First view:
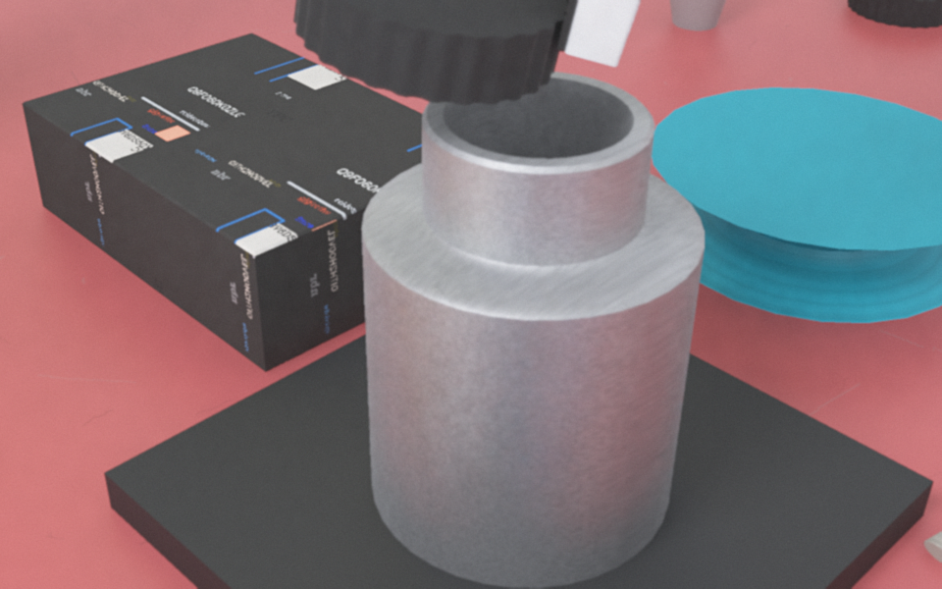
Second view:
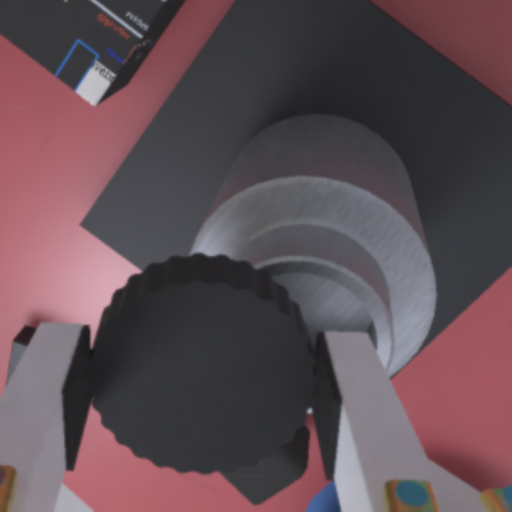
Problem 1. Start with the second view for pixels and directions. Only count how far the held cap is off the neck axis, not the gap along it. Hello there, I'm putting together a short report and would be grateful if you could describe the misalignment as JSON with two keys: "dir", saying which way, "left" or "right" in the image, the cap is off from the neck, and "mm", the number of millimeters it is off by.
{"dir": "left", "mm": 21.2}
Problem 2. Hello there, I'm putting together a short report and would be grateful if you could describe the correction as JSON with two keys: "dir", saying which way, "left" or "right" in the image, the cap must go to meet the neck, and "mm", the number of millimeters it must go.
{"dir": "right", "mm": 21.2}
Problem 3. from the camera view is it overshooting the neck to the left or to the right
to the left
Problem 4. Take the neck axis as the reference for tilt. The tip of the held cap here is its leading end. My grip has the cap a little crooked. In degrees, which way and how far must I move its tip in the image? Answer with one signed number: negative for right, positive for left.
-11°
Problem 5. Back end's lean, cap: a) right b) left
a
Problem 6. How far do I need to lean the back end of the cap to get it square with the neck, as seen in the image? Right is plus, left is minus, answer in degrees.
-11°
